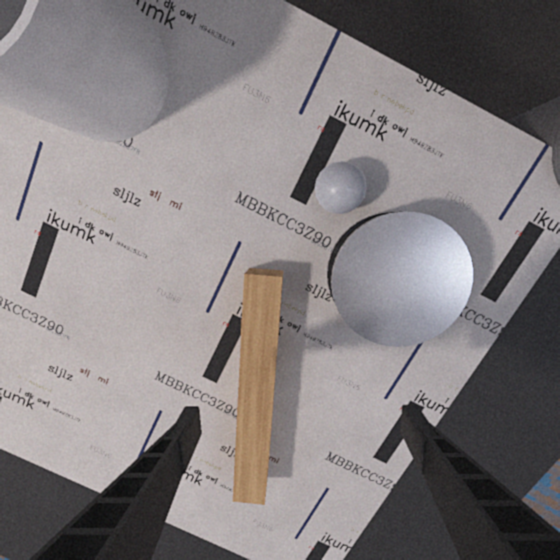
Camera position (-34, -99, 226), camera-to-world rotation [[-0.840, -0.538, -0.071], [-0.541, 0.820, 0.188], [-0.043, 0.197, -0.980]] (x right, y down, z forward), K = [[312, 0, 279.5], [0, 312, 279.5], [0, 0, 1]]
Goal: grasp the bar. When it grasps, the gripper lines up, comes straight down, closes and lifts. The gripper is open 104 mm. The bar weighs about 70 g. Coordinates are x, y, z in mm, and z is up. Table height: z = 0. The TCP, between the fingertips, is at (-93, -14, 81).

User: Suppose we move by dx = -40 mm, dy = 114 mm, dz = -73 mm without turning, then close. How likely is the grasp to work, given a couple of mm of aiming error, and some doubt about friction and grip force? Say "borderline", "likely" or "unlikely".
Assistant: borderline

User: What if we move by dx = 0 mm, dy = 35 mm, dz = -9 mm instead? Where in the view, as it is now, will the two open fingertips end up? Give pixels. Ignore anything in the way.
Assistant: (176, 454) and (357, 454)

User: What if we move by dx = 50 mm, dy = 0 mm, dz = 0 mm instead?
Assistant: (118, 371) and (319, 368)

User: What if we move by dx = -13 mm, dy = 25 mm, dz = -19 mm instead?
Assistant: (208, 441) and (382, 441)

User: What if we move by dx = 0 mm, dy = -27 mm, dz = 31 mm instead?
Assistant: (211, 420) and (468, 419)

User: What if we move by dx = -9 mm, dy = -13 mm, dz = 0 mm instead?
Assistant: (227, 410) and (429, 409)

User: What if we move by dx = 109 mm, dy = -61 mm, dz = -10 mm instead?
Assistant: (79, 208) and (287, 199)

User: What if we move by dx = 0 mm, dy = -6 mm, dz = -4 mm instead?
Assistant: (208, 407) and (404, 406)

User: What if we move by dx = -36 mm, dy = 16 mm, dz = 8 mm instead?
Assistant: (239, 488) and (443, 489)
